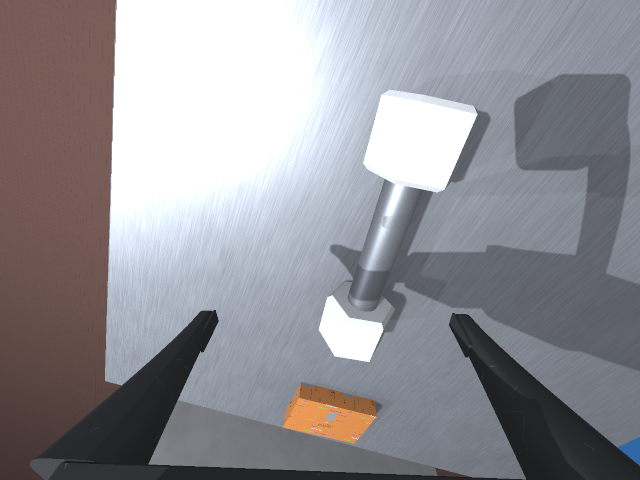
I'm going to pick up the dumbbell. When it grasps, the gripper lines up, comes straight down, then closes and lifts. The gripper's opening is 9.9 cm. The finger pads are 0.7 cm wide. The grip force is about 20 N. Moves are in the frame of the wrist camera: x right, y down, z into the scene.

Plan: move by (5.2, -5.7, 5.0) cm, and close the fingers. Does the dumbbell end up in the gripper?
No

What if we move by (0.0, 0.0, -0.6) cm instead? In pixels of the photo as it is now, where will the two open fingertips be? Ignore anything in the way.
(211, 319) and (457, 323)

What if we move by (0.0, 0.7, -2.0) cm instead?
(195, 351) and (479, 356)
